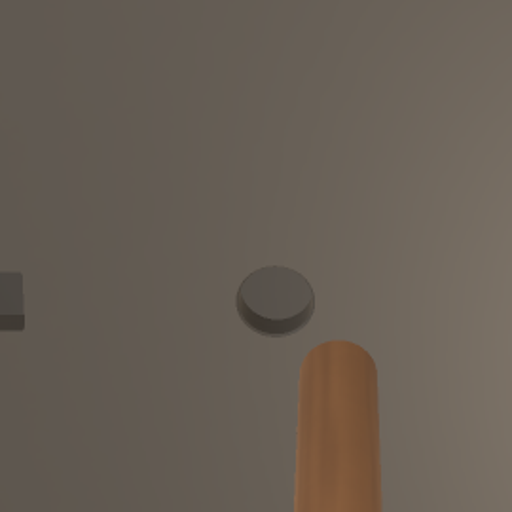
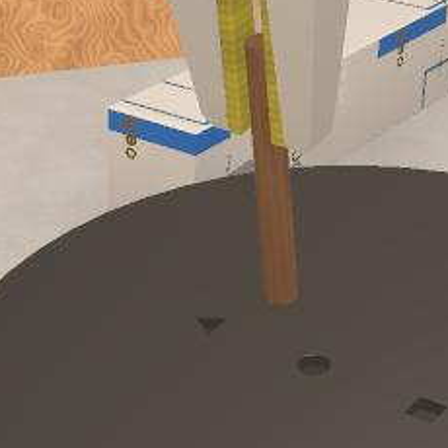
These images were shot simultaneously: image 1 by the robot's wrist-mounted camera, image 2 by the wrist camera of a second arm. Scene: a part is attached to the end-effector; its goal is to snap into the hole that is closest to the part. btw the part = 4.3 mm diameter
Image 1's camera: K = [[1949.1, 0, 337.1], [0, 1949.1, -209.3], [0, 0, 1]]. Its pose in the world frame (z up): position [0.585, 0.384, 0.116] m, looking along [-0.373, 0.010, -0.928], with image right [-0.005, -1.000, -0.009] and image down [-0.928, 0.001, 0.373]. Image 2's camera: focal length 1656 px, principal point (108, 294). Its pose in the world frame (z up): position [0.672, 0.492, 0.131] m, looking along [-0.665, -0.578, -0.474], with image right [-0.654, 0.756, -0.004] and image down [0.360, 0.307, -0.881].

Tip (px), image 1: (338, 376)
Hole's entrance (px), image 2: (313, 364)
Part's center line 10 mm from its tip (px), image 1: (338, 478)
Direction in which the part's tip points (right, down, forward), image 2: [0.12, 0.81, 0.57]
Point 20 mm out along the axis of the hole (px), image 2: (310, 236)
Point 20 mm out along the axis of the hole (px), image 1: (259, 503)
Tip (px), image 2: (281, 295)
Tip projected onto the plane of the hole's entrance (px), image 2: (283, 359)
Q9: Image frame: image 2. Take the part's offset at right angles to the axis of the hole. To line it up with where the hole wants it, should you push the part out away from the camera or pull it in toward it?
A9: Pull in
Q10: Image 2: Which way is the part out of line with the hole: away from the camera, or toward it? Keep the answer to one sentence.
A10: It is out of line away from the camera.
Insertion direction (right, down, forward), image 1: [0.01, -0.25, 0.97]
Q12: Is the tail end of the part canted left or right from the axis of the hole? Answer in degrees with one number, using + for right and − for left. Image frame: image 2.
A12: -1.6
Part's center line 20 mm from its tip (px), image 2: (271, 162)
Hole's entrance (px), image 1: (275, 301)
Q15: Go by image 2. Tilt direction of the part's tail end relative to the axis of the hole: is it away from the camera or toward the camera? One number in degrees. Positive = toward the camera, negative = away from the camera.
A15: +1.4
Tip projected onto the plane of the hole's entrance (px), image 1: (339, 282)
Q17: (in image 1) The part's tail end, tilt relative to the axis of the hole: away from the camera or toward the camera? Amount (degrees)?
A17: Toward, 2.1°
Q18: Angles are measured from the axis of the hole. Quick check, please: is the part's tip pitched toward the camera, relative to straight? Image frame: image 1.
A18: No
